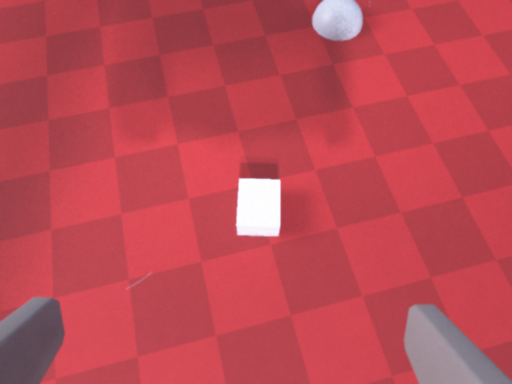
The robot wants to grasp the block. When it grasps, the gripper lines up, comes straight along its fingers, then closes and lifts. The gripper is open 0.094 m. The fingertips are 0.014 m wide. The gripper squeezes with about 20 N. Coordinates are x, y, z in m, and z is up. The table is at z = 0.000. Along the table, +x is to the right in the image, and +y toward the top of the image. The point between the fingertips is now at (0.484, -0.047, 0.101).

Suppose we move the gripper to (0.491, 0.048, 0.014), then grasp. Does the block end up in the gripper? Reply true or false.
true

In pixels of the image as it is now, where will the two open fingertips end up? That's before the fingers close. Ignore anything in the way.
(177, 171) and (339, 174)

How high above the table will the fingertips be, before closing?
0.014 m

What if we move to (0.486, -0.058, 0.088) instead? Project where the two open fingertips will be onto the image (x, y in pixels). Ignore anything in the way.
(80, 366) and (403, 372)
